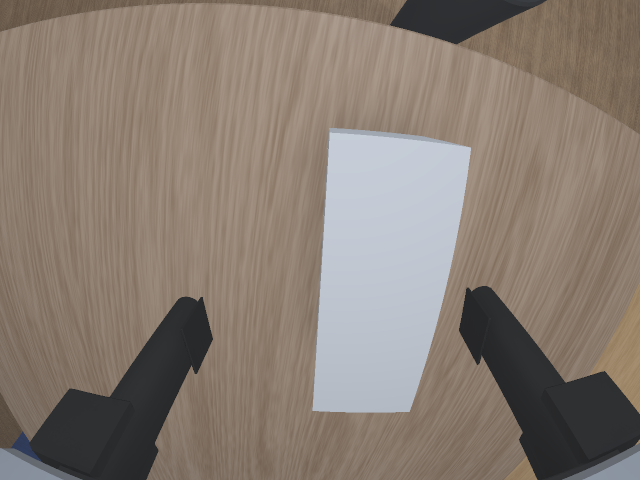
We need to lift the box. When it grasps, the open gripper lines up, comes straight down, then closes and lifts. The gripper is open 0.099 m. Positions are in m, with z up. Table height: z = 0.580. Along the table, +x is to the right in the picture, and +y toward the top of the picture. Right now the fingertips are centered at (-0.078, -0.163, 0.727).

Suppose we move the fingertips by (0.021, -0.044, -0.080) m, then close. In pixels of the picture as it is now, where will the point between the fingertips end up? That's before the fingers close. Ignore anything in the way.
(363, 304)

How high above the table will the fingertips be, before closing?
0.067 m

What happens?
It's held firmly, and lifts cleanly.

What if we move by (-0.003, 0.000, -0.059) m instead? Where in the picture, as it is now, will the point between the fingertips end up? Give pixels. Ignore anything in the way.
(328, 255)

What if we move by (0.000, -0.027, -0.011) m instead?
(333, 354)

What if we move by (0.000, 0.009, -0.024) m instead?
(334, 267)
